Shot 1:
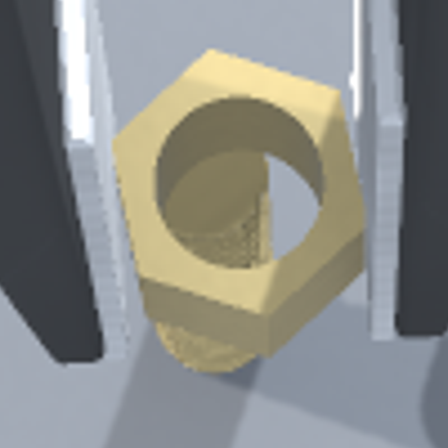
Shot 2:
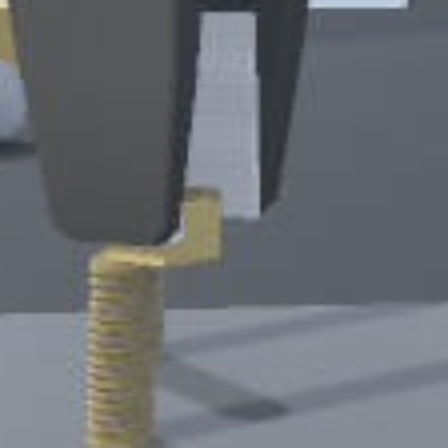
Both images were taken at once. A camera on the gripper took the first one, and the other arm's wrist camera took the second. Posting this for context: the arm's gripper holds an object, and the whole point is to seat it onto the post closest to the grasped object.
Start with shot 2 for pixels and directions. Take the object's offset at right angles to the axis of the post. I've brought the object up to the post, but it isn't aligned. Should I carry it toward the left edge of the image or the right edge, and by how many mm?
The left edge, 3.3 mm
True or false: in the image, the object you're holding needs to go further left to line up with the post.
True
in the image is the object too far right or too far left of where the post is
too far right
